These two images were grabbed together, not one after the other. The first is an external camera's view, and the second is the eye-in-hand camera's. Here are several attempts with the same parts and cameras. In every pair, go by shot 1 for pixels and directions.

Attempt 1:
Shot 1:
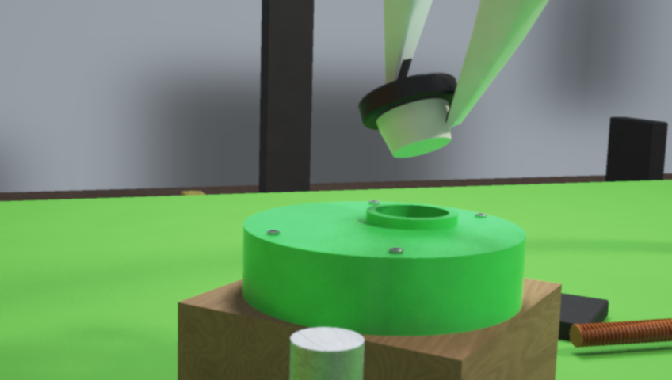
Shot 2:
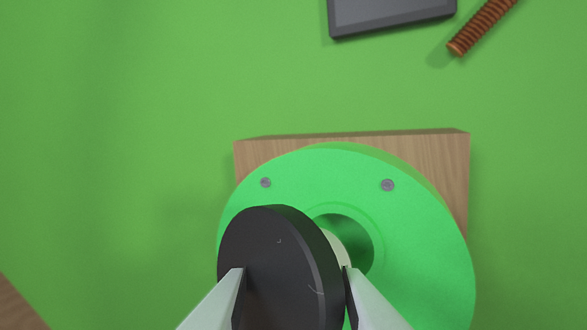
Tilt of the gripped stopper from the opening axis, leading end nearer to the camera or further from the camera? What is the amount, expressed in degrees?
20° nearer
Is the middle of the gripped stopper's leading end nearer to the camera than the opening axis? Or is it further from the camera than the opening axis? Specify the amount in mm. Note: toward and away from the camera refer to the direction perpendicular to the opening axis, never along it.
6.1 mm further

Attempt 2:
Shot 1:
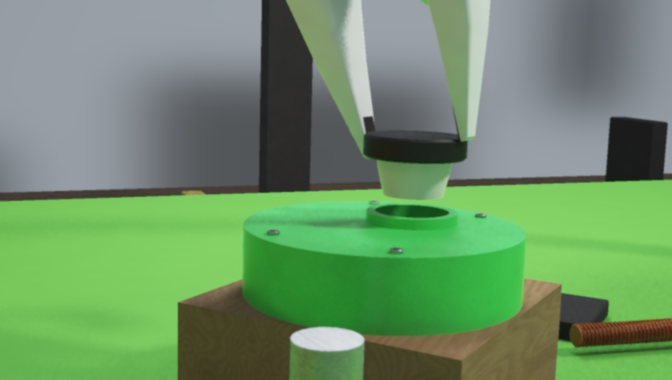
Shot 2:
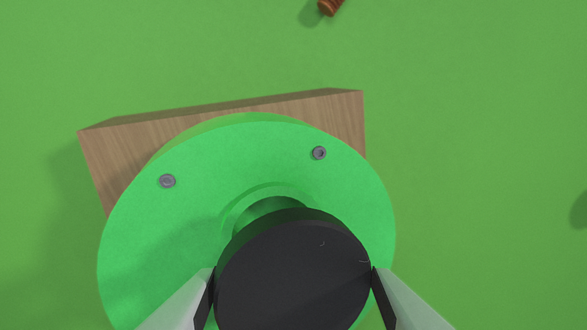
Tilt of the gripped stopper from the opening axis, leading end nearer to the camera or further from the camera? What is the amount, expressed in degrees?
0°
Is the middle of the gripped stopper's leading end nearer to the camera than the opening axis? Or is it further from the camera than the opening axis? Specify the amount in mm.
0.1 mm further

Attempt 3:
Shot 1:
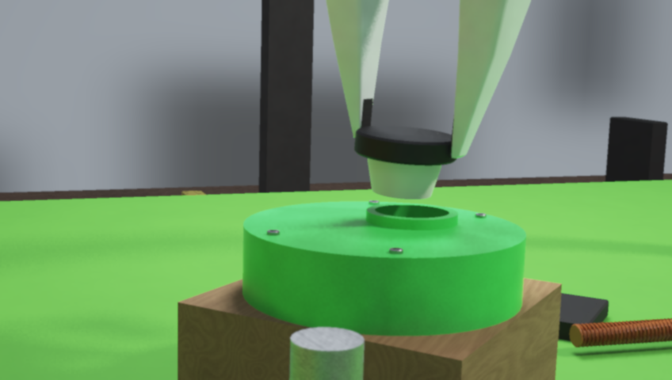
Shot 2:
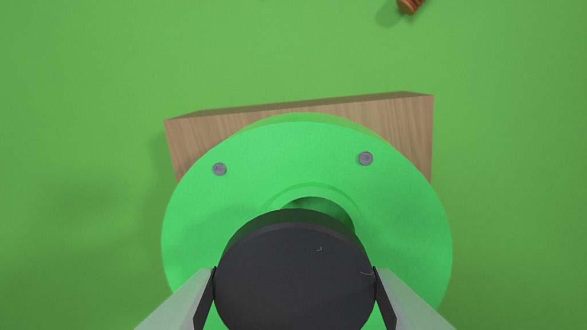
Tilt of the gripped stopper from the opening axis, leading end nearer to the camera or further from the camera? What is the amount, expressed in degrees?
3° further
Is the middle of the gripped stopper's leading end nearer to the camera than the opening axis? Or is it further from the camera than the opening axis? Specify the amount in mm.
3.9 mm further

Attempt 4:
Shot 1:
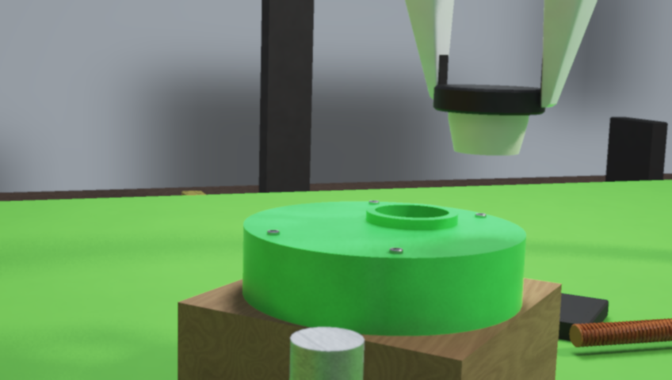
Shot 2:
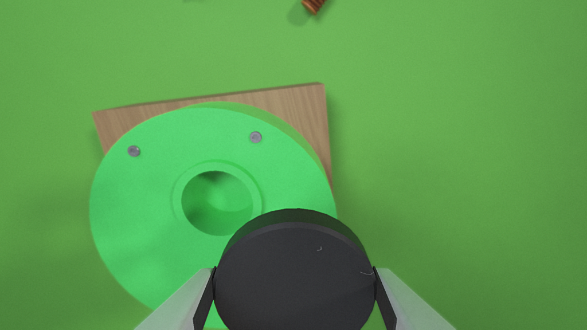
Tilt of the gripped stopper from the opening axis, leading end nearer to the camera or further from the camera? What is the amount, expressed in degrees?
0°
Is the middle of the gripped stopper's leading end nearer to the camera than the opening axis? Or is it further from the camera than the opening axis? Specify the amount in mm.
17.5 mm nearer
